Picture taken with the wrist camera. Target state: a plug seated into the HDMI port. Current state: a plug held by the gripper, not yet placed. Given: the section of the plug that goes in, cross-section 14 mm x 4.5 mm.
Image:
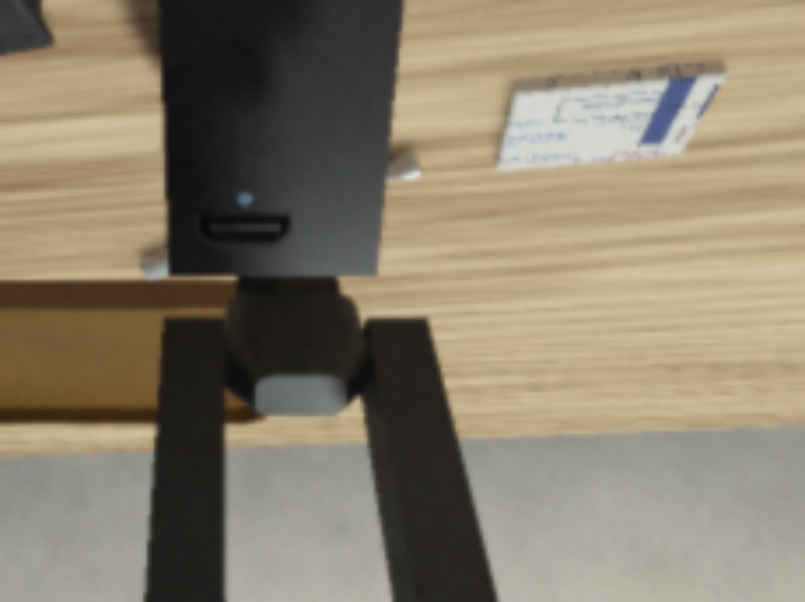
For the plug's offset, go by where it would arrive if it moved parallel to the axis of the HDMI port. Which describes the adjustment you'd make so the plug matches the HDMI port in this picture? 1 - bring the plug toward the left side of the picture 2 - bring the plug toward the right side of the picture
1
